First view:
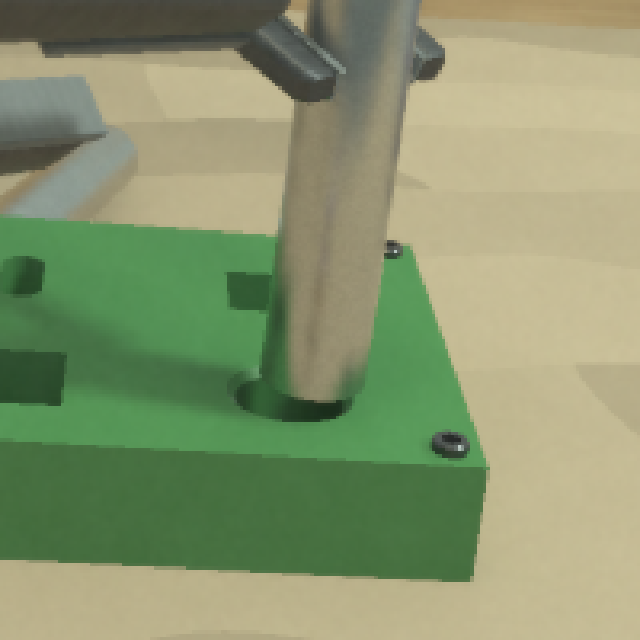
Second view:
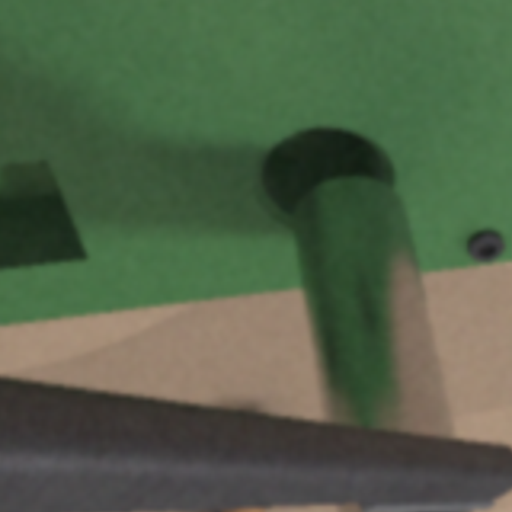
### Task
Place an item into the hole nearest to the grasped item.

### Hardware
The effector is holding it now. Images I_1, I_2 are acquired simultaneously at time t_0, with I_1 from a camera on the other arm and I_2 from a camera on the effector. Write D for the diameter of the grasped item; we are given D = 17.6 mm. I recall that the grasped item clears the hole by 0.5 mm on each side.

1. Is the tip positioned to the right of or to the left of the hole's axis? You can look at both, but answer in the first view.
Right
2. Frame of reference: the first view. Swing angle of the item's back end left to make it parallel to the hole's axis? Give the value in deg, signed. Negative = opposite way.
+1
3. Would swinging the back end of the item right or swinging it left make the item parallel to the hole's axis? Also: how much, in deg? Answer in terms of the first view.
1° left
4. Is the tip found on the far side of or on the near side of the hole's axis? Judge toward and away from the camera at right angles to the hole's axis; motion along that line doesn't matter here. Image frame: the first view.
Near side
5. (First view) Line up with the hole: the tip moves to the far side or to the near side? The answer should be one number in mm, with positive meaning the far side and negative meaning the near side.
+3
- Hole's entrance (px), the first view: x=290, y=393
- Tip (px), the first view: x=312, y=376
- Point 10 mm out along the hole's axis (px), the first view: x=296, y=338
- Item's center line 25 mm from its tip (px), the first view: x=331, y=235
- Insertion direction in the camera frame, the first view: [-0.11, 0.95, 0.28]
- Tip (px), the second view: x=350, y=221
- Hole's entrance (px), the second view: x=324, y=182
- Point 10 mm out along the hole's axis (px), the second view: x=332, y=230
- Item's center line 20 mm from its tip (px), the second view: x=369, y=321
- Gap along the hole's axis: 5 mm
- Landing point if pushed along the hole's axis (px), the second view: x=346, y=198
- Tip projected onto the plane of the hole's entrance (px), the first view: x=309, y=403
